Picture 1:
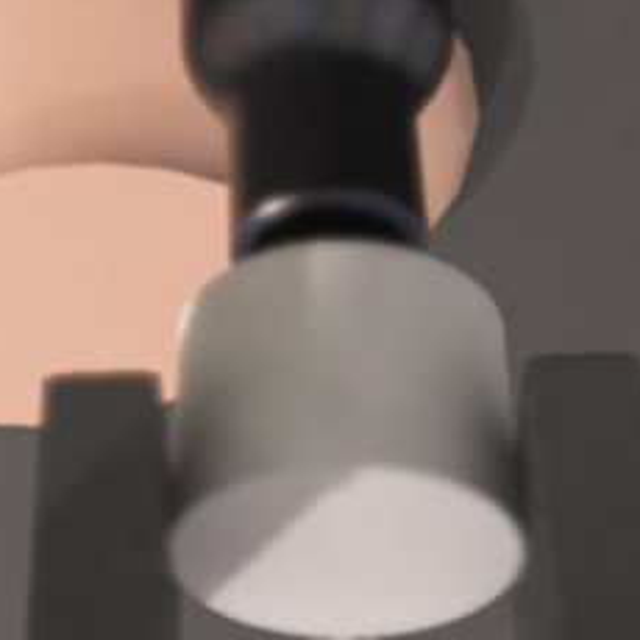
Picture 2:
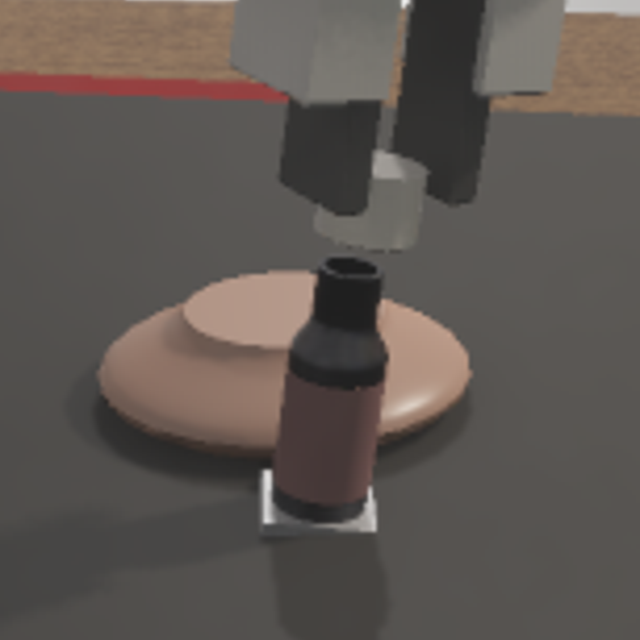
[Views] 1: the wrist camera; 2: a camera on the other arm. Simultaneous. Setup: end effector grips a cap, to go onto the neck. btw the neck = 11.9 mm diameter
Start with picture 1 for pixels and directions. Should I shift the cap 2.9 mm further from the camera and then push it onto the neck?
No. Swing the cap's rear end 2° to the right, pivoting on its leading end. Then make that move, and push it straight on.
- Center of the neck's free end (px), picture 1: (329,256)
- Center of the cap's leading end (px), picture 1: (340,332)
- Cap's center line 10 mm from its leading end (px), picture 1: (343,502)
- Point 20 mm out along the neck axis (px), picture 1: (349,582)
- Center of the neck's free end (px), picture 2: (351,266)
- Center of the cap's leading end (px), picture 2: (365,234)
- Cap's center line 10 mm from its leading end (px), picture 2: (374,180)
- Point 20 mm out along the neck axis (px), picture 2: (366,159)
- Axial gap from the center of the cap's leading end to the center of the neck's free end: 7.1 mm
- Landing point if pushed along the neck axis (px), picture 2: (359,272)
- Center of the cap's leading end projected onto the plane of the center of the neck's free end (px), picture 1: (333,225)

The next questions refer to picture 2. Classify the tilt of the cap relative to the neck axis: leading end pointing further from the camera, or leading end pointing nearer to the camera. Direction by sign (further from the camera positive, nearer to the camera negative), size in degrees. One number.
-2

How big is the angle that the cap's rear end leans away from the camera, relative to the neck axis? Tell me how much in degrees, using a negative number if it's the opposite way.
+2
